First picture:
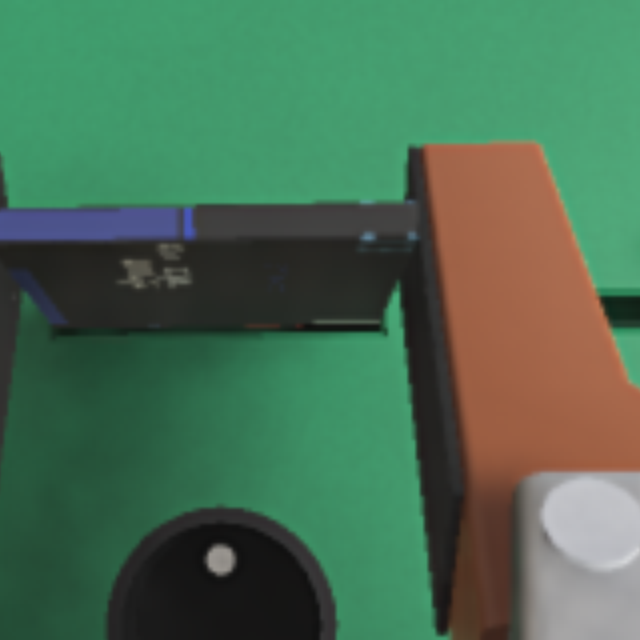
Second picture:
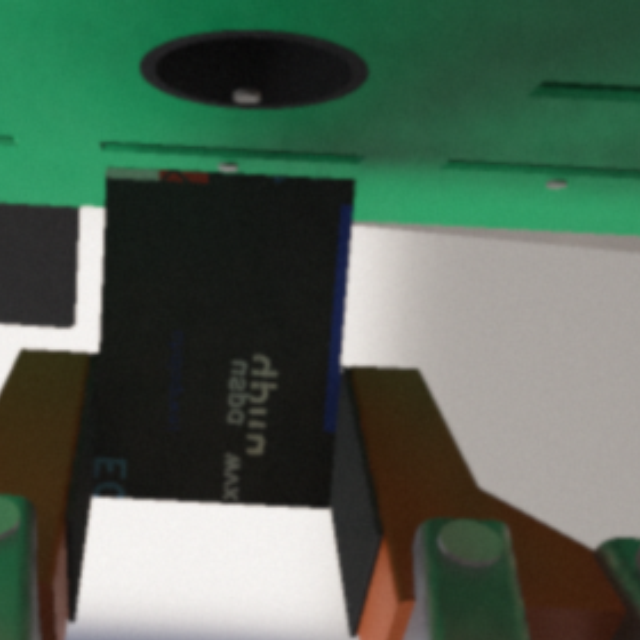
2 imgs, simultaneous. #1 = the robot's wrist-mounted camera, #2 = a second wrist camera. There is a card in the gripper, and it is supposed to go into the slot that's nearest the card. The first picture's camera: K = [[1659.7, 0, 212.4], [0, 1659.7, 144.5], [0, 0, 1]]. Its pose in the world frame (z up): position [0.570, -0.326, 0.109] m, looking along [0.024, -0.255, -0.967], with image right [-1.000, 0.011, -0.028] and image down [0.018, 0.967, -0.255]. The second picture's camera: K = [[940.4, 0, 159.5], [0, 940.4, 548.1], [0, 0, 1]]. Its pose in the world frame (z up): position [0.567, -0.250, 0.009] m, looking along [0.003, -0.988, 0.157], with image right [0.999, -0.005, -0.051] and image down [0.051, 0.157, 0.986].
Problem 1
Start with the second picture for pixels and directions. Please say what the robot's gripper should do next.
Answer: It's lined up and straight, so slide it straight in.
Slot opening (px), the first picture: (217, 316)
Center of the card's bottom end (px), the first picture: (216, 312)
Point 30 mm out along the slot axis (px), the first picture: (204, 236)
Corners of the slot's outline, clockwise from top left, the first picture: (57, 303), (378, 298), (379, 330), (56, 335)
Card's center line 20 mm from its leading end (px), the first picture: (208, 262)
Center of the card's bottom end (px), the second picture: (230, 174)
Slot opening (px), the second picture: (231, 153)
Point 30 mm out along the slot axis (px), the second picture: (212, 464)
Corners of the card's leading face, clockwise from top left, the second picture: (105, 165), (356, 178), (352, 183), (107, 170)
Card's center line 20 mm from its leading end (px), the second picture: (217, 383)
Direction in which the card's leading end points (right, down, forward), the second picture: [0.05, -0.99, -0.16]
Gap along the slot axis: 0.002 m
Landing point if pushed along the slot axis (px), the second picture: (231, 153)
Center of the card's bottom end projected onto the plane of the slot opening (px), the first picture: (217, 316)
